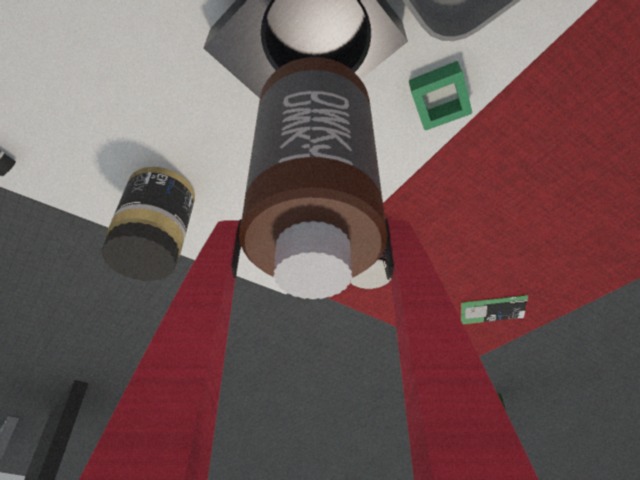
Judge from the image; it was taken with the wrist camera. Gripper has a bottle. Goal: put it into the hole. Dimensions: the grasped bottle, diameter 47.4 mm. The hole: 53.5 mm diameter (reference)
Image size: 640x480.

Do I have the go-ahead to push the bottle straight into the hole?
Yes. It's lined up and straight, so push it straight in.
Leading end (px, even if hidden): x=314, y=107
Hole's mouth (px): x=316, y=38
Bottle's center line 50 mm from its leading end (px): x=313, y=186
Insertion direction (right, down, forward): [0.00, -0.74, 0.67]
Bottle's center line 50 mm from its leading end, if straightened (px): x=313, y=184
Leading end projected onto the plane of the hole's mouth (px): x=315, y=40
